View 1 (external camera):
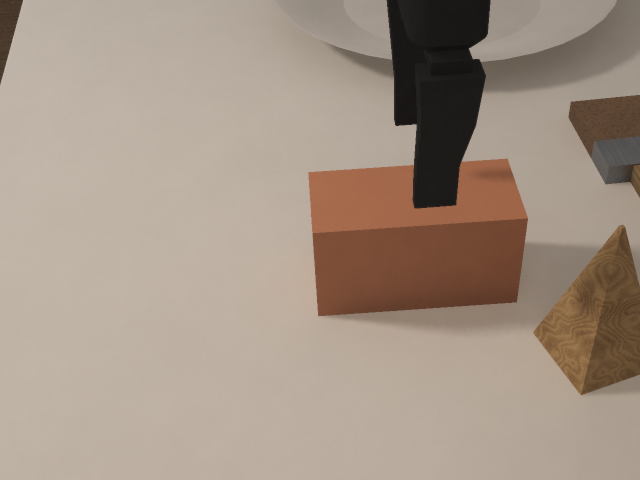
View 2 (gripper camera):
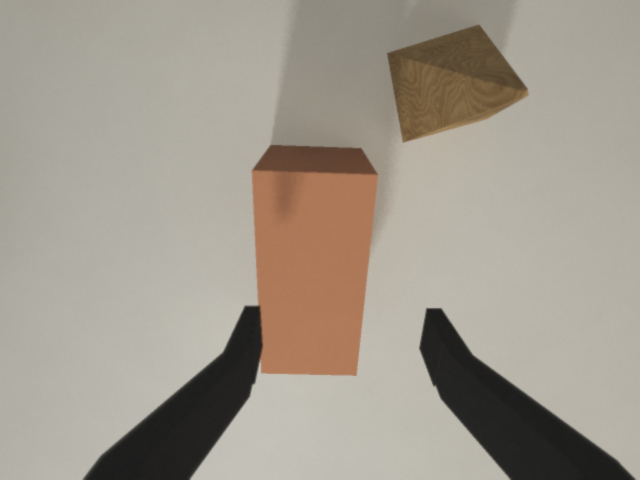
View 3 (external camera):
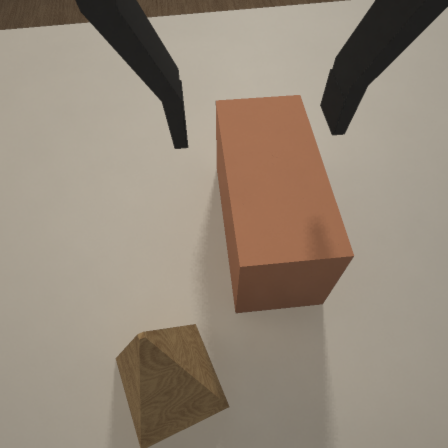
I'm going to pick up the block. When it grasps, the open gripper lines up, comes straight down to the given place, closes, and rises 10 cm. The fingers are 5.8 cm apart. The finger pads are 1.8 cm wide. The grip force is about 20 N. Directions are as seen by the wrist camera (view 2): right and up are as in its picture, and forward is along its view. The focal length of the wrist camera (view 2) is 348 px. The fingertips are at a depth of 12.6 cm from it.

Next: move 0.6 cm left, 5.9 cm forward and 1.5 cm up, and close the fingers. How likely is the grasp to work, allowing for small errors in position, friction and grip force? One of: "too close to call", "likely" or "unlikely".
too close to call
